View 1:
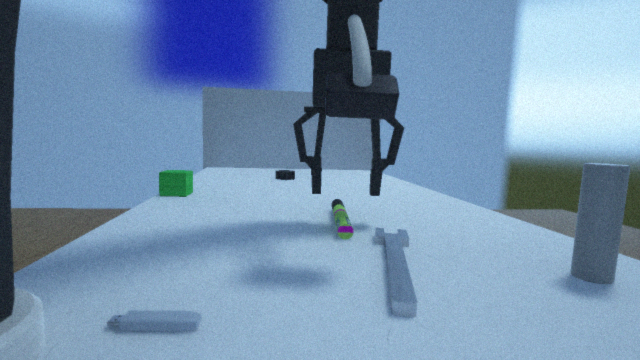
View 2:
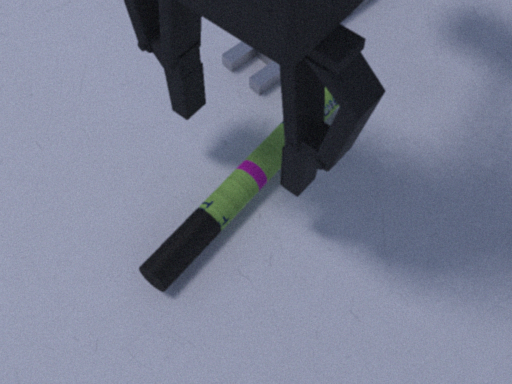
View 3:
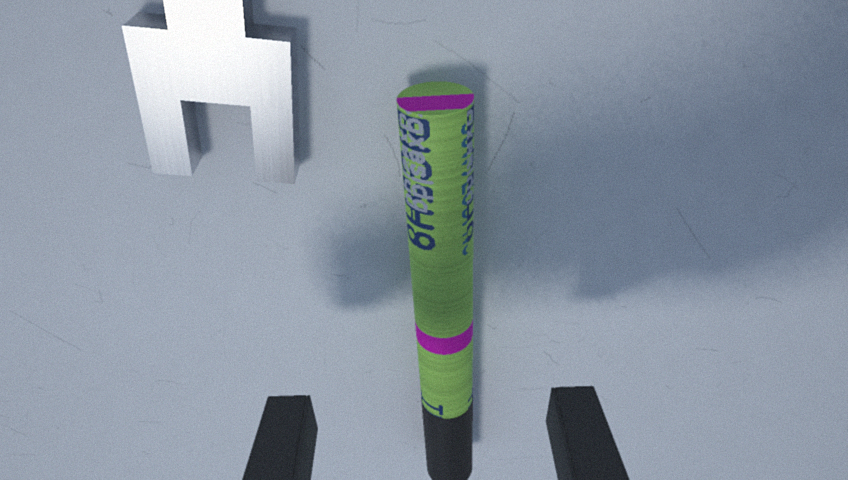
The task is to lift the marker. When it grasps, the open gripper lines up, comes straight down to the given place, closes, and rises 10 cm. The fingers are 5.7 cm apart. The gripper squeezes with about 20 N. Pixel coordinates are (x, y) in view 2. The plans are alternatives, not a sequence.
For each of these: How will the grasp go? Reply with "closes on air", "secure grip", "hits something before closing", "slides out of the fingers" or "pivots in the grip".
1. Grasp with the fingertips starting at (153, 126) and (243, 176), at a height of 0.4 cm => hits something before closing
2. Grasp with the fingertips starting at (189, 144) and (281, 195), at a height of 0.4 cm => secure grip
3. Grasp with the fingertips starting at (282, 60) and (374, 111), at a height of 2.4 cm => closes on air
